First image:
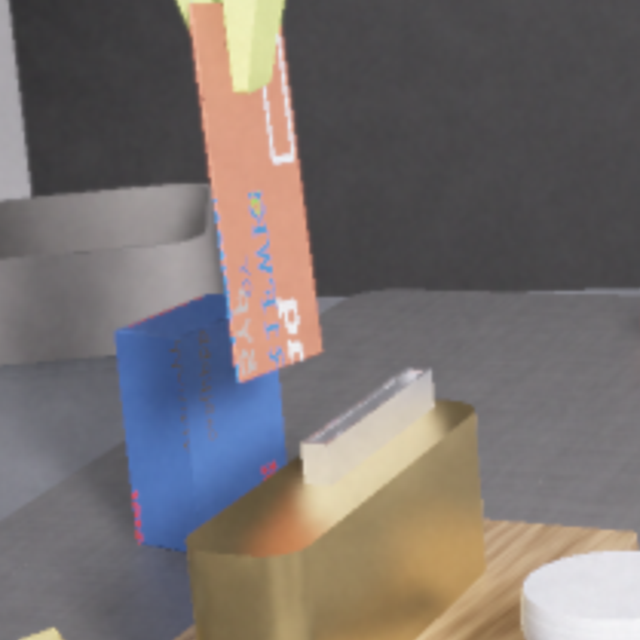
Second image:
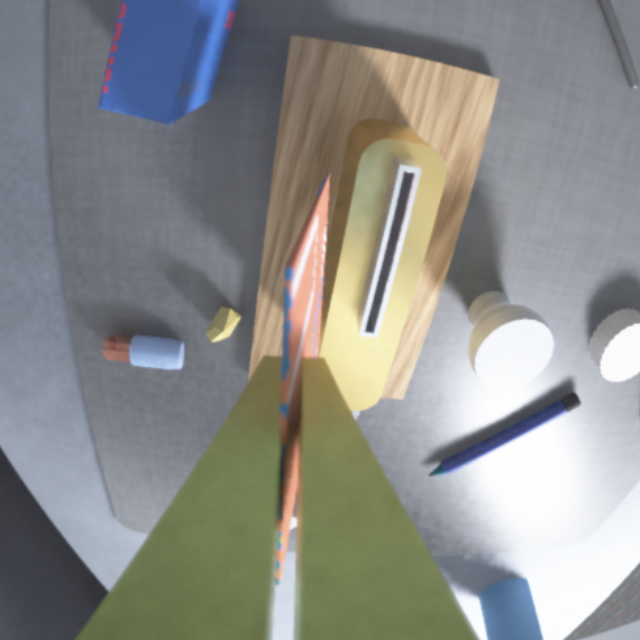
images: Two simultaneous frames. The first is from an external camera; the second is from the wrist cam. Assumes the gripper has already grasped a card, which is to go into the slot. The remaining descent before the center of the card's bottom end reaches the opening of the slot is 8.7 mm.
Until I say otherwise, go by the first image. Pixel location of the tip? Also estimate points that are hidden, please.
(281, 367)

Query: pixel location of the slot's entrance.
(369, 404)

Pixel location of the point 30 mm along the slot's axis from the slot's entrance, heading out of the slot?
(358, 279)

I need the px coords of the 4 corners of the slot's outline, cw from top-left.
(310, 441), (410, 370), (422, 370), (323, 442)

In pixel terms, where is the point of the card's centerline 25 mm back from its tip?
(268, 262)

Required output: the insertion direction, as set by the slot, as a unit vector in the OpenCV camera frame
[0.11, 0.97, 0.24]

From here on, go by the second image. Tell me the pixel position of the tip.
(322, 266)

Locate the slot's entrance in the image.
(388, 258)

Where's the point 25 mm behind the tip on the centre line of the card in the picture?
(316, 297)

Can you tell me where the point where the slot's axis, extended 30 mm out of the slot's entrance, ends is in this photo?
(406, 309)

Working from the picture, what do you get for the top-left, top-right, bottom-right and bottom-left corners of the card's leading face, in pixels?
(326, 178), (329, 178), (318, 345), (316, 344)

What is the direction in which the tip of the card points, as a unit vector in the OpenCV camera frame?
[0.13, -0.39, 0.91]

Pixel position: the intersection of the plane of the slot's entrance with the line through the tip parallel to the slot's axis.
(321, 253)

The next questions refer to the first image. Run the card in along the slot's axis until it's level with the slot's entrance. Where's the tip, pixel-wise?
(285, 402)

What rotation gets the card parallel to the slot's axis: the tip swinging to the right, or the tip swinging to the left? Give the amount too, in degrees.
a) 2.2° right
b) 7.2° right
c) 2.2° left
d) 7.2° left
c

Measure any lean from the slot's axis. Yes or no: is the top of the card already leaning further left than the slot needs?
yes

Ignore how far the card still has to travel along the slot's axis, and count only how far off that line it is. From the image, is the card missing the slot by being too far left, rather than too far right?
Yes

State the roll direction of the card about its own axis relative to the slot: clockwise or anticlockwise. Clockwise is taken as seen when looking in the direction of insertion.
Anticlockwise

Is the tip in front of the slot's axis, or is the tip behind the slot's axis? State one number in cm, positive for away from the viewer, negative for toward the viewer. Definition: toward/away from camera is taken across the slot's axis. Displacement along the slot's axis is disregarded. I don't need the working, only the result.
0.77

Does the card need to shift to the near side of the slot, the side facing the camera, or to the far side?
near

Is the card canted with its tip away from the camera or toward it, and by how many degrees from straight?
Tip toward the camera, 10.3°

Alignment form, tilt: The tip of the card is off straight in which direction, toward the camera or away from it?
The tip is off straight by 10.3° toward the camera.
